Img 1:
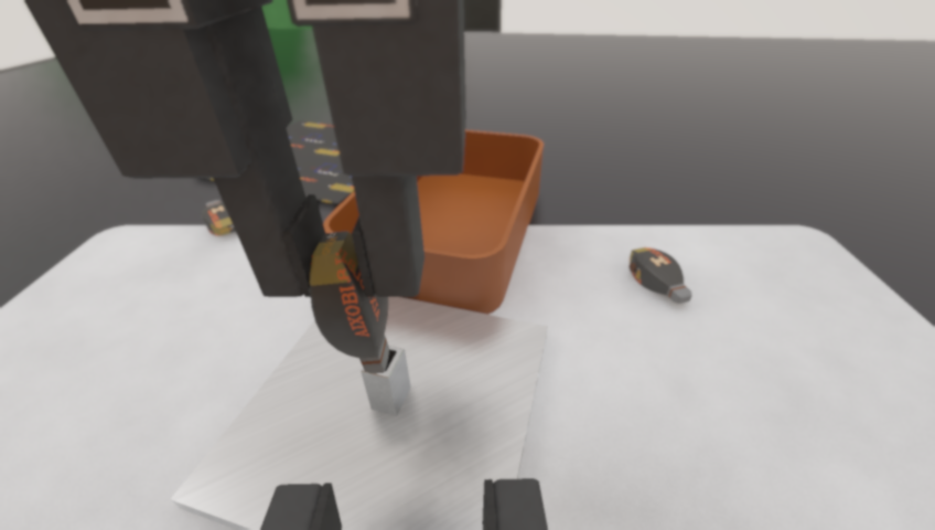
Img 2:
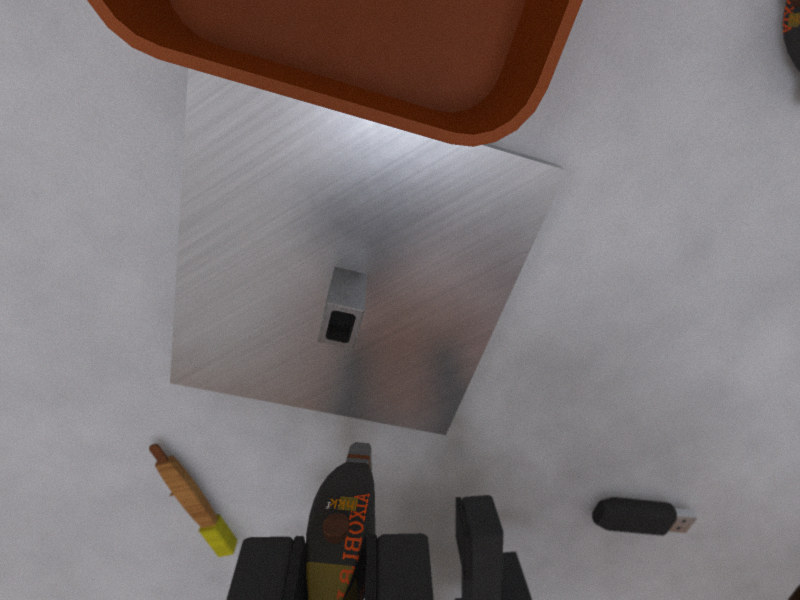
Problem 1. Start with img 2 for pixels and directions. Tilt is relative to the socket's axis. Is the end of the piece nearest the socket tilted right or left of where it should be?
right
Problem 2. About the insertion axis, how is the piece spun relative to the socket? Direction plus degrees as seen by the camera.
CCW 15°
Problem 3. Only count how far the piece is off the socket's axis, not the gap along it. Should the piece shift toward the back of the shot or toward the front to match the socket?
Toward the front
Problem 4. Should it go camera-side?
Yes.
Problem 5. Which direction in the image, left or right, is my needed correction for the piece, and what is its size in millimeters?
Left, 9.2 mm
